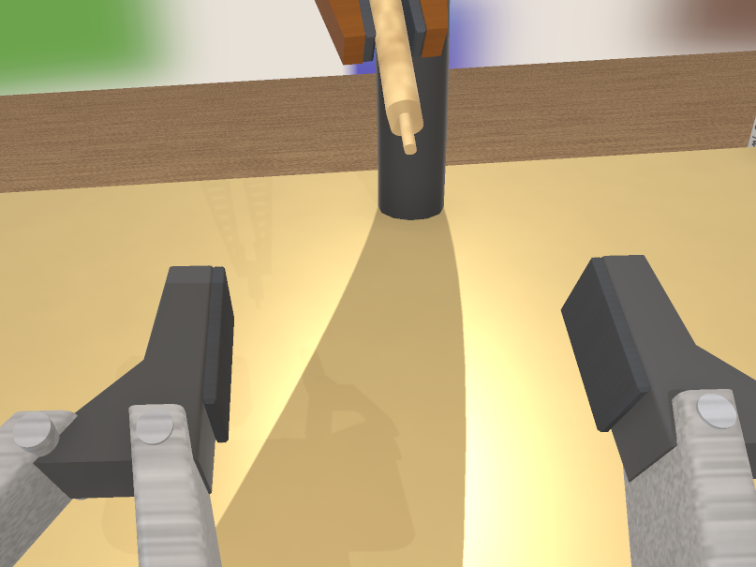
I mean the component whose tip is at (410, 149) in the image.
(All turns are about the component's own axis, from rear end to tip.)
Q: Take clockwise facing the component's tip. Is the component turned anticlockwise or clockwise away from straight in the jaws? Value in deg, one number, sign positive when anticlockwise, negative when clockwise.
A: 15

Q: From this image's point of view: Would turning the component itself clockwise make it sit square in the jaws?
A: Yes

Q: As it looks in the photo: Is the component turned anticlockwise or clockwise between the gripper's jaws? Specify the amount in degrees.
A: 15° anticlockwise
